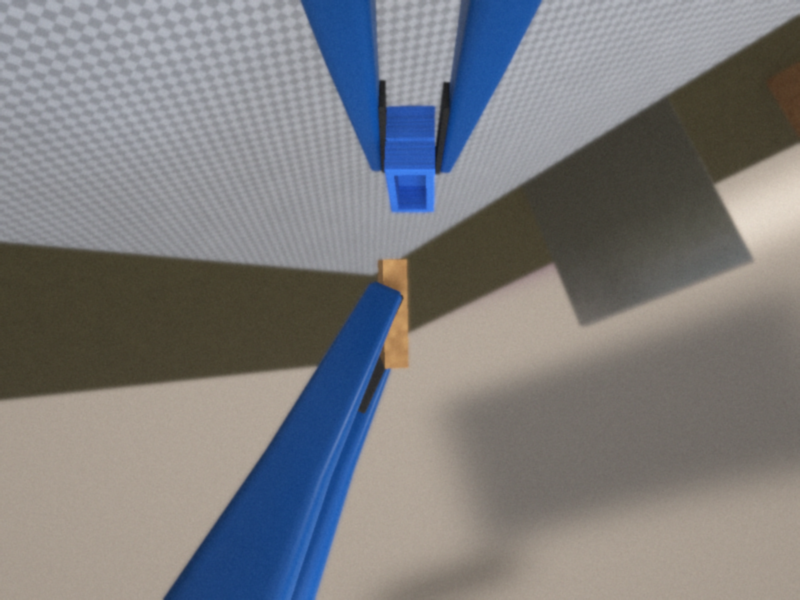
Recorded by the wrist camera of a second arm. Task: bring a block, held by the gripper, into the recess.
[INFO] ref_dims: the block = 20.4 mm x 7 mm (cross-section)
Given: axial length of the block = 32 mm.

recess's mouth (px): (411, 193)
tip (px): (391, 259)
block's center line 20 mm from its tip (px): (392, 323)
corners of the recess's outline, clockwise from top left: (393, 175), (426, 175), (426, 209), (398, 209)
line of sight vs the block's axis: 90°
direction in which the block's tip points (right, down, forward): [-0.02, -1.00, -0.08]
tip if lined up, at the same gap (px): (409, 263)
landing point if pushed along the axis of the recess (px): (393, 188)
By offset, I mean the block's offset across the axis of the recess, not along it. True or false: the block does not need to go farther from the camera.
False
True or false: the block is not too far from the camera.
True
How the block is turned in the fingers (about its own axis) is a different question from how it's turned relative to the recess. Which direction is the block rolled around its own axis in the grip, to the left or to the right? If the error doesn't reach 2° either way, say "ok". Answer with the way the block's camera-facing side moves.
right
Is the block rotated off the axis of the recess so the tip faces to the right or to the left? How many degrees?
3° left
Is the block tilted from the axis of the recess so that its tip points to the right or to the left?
left
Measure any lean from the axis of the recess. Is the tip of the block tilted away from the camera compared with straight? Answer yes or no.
no
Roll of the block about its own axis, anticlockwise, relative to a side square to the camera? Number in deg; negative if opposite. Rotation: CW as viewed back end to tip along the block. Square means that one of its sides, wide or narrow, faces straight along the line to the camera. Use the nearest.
-6
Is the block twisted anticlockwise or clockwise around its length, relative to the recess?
clockwise
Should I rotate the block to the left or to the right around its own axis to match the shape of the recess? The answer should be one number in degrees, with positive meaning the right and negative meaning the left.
-10
